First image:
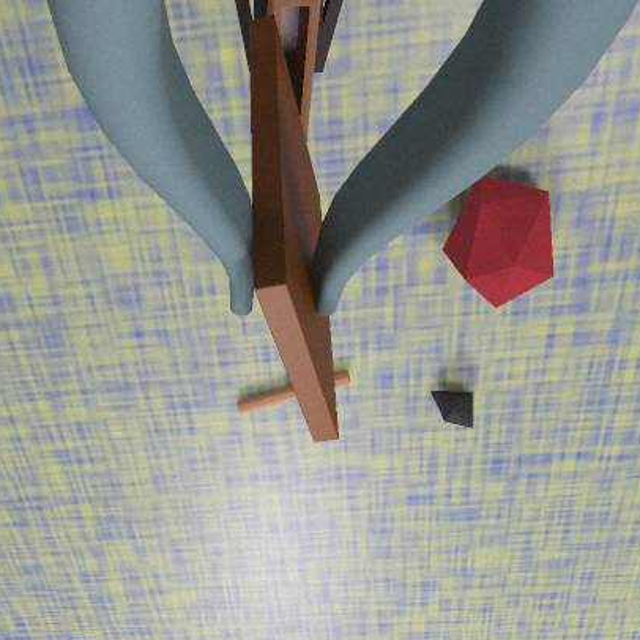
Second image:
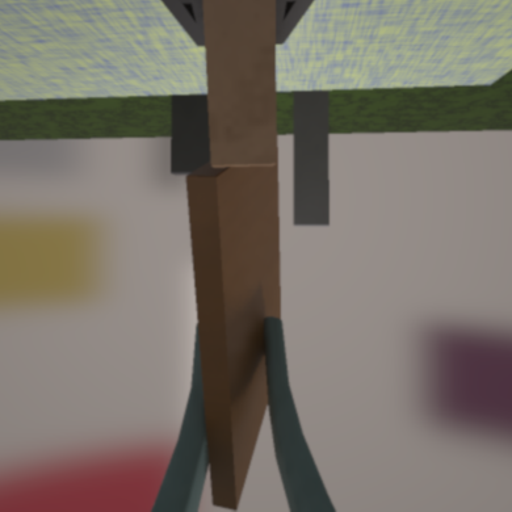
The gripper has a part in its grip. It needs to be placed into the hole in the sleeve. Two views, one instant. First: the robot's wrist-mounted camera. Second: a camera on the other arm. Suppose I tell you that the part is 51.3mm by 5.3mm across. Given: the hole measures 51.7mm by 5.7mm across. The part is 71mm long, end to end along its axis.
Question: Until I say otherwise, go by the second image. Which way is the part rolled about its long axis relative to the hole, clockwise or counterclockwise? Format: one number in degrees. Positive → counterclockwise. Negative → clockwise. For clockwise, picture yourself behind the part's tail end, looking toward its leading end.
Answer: 16
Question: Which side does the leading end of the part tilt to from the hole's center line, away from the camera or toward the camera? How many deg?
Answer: 1° away
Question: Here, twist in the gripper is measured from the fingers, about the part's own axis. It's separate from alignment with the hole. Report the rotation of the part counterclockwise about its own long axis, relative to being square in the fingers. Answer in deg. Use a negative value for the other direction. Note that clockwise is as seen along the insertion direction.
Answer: 16
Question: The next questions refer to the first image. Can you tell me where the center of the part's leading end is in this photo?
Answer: (288, 118)
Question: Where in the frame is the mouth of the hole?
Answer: (288, 112)
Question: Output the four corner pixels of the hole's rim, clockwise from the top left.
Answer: (281, 5), (310, 6), (293, 196), (271, 195)
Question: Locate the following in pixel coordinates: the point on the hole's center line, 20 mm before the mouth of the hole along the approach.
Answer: (290, 173)
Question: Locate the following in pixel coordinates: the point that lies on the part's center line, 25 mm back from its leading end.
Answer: (292, 196)
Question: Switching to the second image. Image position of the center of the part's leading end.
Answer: (243, 147)
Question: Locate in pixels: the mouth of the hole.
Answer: (243, 138)
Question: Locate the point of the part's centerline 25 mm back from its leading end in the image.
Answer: (247, 254)
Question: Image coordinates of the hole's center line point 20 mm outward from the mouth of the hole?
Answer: (245, 225)
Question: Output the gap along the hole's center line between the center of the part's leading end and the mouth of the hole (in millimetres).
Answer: 2.1
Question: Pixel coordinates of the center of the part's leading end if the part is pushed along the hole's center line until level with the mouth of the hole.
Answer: (242, 138)
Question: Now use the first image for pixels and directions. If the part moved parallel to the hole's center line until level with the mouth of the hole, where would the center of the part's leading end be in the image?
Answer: (288, 112)
